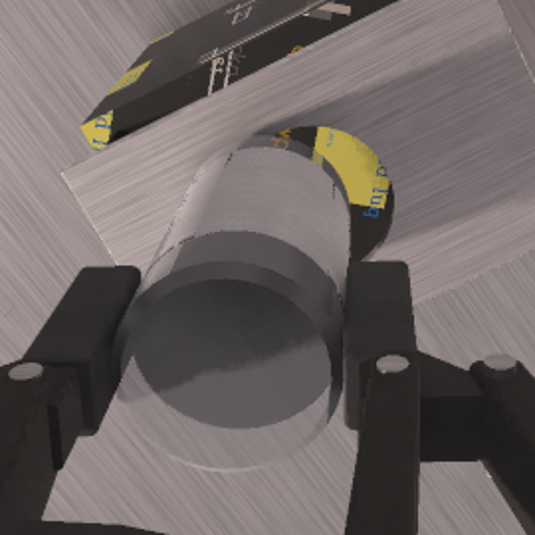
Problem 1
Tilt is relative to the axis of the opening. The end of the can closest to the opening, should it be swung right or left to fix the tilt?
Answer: It should be swung left.
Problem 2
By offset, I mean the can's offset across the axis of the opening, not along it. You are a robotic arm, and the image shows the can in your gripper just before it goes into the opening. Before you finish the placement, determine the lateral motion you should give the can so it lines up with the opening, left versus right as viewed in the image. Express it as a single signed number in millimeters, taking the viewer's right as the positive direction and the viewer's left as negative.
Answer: +9.5 mm
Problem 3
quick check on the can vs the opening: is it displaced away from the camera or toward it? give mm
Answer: away from the camera, 1.1 mm
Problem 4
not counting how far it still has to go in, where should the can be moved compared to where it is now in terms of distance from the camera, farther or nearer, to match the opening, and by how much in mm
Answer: nearer, 1.1 mm
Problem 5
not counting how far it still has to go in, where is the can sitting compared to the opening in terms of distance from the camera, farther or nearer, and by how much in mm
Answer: farther, 1.1 mm
